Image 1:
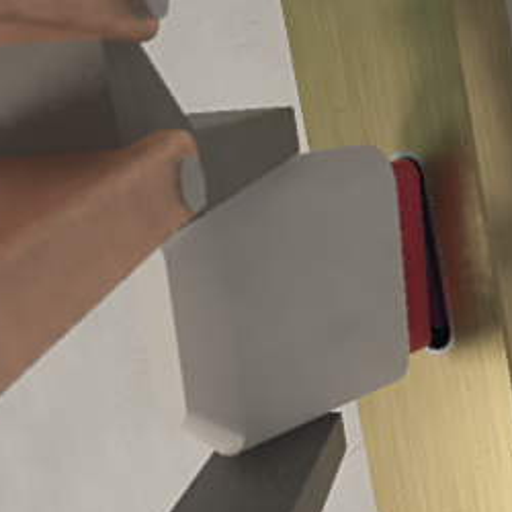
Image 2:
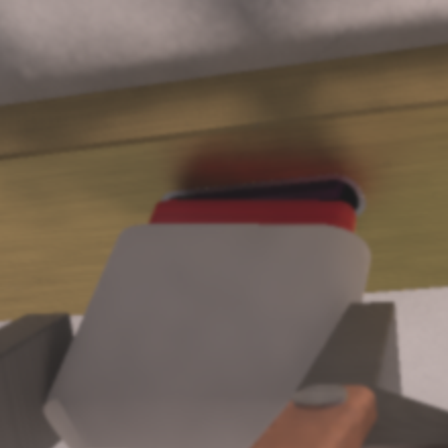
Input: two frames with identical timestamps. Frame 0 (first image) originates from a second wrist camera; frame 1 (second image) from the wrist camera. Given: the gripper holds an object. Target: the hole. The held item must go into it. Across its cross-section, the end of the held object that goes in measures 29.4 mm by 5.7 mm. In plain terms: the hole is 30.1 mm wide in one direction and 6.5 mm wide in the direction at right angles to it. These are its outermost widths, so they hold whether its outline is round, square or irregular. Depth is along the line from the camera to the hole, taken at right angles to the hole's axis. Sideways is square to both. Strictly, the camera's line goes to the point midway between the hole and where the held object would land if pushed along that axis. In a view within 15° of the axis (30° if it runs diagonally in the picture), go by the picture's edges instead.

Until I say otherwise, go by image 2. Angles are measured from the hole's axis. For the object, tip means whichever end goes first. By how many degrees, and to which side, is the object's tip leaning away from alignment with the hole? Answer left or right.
5 degrees, left
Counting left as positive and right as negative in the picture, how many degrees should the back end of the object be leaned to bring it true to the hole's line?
5°
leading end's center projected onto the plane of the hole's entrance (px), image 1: (420, 253)
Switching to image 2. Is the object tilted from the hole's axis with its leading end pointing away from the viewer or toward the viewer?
toward
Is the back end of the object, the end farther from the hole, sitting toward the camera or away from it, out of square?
Away from it
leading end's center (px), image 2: (256, 213)
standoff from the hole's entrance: 2 mm
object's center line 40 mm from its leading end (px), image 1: (171, 328)
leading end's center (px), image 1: (412, 255)
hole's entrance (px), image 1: (420, 254)
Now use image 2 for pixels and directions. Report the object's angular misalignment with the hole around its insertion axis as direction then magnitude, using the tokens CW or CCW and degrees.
CW 10
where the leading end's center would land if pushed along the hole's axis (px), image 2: (260, 204)
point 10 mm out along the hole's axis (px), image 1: (376, 265)
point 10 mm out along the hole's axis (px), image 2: (240, 251)
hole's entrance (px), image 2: (261, 205)
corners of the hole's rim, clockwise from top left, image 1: (387, 160), (419, 154), (453, 348), (421, 349)
